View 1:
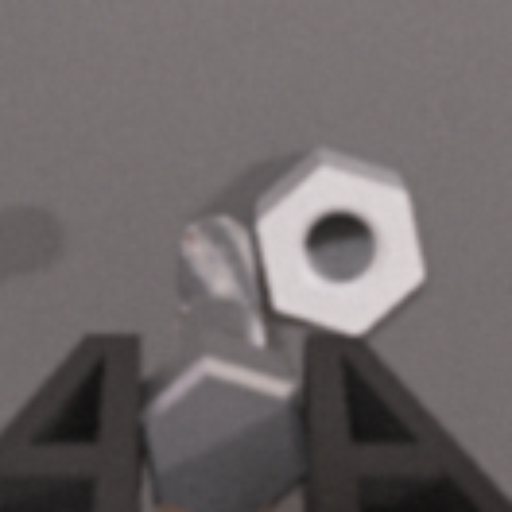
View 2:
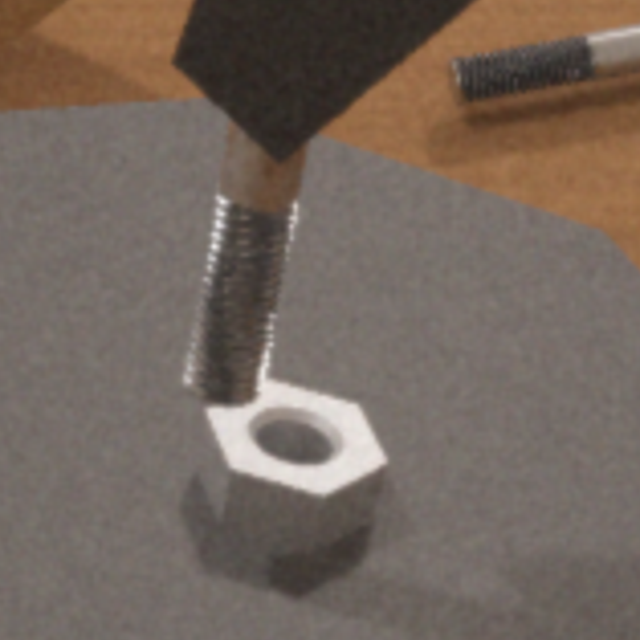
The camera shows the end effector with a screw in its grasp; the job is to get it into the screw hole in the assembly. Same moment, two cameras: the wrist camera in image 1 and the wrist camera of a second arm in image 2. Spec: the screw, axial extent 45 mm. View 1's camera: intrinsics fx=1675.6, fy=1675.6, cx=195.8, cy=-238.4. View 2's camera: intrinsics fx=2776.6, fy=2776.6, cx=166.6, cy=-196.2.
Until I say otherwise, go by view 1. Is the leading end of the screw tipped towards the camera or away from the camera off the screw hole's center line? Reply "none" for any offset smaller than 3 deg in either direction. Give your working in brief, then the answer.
If it were straight, the screw would be seen about 19° from end-on
It's seen about 19° from end-on
Its tail end leans 19 - 19 = 0°
Answer: none
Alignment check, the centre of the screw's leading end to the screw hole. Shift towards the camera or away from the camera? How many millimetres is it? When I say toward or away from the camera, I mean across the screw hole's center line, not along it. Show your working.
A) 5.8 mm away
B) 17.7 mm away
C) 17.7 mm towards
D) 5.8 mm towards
View 1: leading end at (216, 252), screw hole at (340, 250)
View 2: leading end at (221, 386), screw hole at (296, 435)
Let g be the gap along the axis, d the offset away from view 1's camera, and s the offset to the right in view 1
s ≈ -13.2 mm
In view 1 it looks -2.8 mm out along the axis: 0.33 g + 0.94 d + 0.1 s = -2.8
In view 2 it looks 3.1 mm out along the axis: 0.82 g - 0.1 d + 0.56 s = 3.1
Solving: g = 12.1 mm, d = -5.8 mm
Answer: A
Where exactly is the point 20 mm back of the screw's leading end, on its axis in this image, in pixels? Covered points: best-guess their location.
(219, 326)
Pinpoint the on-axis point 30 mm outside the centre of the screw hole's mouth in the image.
(368, 360)
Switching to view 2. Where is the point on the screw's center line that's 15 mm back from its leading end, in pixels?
(246, 257)
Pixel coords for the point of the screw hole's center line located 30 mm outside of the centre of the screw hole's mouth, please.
(346, 187)
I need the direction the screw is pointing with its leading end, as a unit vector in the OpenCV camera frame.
[-0.15, 0.91, 0.38]
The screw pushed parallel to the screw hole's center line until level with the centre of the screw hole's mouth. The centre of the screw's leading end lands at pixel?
(203, 486)
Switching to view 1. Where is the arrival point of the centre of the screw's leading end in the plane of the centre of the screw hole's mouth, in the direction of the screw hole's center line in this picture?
(215, 215)
